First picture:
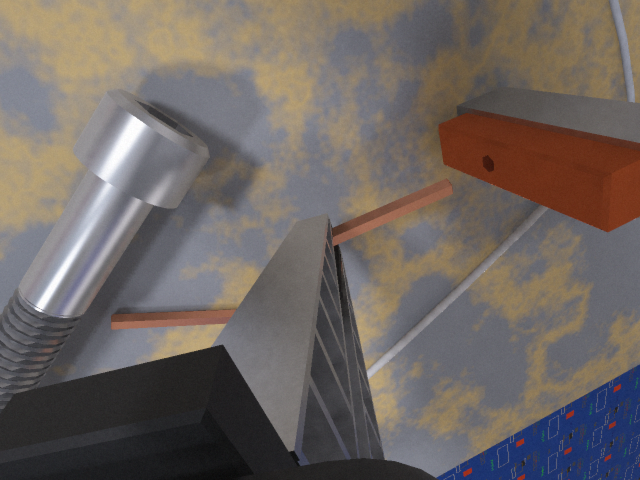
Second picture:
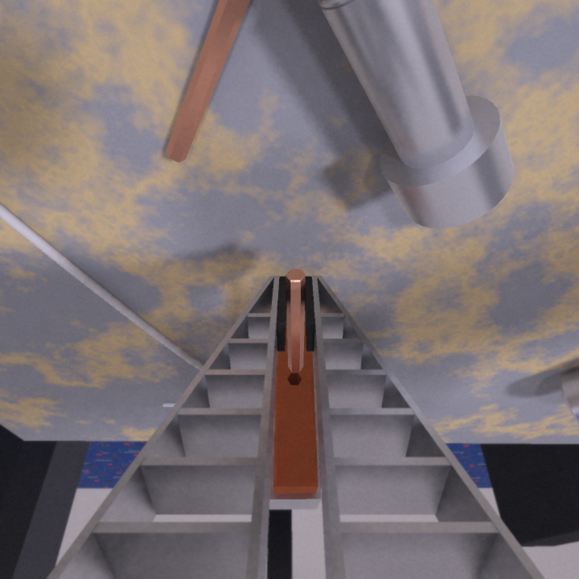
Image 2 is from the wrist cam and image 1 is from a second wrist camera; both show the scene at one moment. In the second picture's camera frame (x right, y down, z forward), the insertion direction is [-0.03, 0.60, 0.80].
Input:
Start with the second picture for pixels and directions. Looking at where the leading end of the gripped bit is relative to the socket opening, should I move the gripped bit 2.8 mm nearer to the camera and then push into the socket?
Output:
No. That move goes the wrong way. Tilt the gripped bit's rear end 2° to the right and 4° nearer to the camera, pivoting on its tip. Shift the gripped bit 2.8 mm further from the camera. Then push it straight in.
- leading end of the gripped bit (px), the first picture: [448, 186]
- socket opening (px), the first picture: [488, 163]
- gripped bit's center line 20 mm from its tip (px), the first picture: [392, 211]
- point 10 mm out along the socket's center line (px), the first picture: [462, 175]
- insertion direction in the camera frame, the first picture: [0.90, -0.40, 0.17]
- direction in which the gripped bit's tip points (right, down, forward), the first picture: [0.91, -0.40, 0.09]
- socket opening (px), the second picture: [294, 379]
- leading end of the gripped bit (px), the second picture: [295, 366]
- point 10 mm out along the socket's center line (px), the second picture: [295, 368]
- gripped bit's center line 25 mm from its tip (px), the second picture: [295, 329]
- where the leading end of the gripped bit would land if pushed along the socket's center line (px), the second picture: [294, 385]
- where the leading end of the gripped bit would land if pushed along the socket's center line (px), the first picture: [494, 166]
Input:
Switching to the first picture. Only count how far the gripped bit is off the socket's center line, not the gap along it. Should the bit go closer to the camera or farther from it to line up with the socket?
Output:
Farther
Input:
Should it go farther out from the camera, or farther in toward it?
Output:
Farther out from the camera, 2.4 mm.
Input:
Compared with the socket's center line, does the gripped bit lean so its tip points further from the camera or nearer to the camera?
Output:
nearer
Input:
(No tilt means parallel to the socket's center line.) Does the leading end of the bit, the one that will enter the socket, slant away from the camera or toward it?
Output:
toward
